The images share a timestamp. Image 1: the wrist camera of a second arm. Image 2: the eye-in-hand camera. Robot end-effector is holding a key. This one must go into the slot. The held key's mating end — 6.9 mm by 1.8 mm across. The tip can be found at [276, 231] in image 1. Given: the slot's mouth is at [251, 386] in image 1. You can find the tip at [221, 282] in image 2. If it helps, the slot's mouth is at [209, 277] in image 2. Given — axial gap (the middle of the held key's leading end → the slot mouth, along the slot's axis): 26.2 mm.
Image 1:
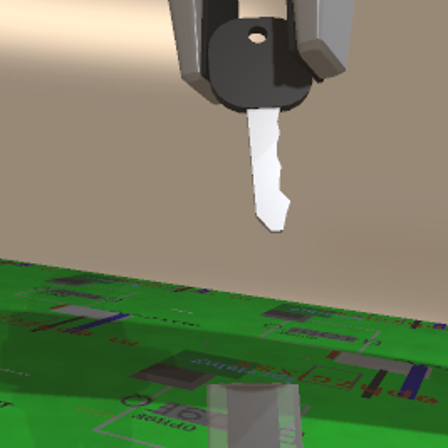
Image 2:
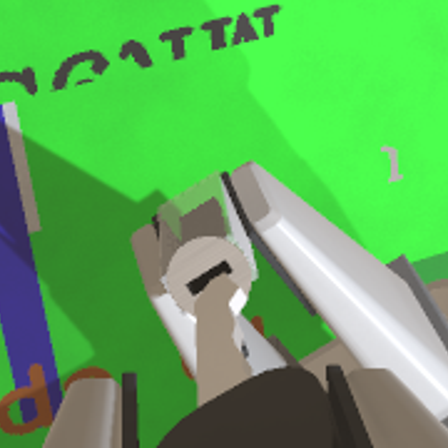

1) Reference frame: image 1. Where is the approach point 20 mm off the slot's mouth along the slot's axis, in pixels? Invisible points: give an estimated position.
[246, 252]

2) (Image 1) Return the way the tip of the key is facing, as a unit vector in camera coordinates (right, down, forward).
[0.04, 0.90, -0.44]

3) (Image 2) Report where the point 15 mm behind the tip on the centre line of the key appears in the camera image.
[227, 351]

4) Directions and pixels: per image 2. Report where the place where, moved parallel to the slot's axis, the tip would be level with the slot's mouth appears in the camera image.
[207, 198]

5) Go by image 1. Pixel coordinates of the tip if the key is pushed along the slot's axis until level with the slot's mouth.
[286, 390]

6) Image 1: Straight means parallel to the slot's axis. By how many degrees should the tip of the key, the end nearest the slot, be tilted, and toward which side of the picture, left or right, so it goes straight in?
2° to the left

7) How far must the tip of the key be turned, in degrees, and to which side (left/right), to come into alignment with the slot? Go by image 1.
2 degrees, left

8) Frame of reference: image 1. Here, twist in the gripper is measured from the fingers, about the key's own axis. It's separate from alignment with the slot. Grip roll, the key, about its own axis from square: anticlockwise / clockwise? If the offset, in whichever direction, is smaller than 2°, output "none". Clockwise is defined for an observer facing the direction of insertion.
anticlockwise

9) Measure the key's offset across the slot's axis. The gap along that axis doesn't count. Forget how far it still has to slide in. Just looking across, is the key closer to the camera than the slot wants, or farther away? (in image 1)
farther away
